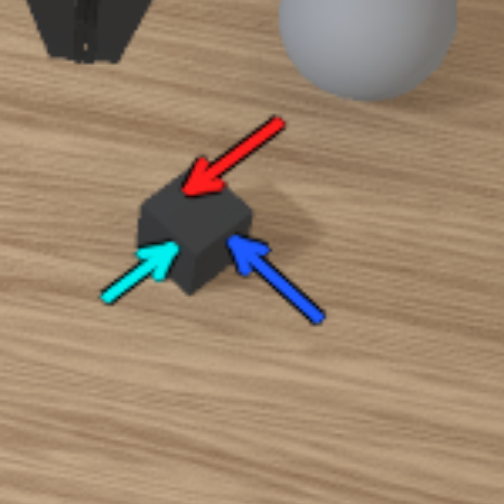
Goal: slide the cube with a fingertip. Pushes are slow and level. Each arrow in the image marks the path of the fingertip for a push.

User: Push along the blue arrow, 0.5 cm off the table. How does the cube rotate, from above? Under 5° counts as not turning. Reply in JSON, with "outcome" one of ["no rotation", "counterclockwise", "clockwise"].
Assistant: {"outcome": "counterclockwise"}
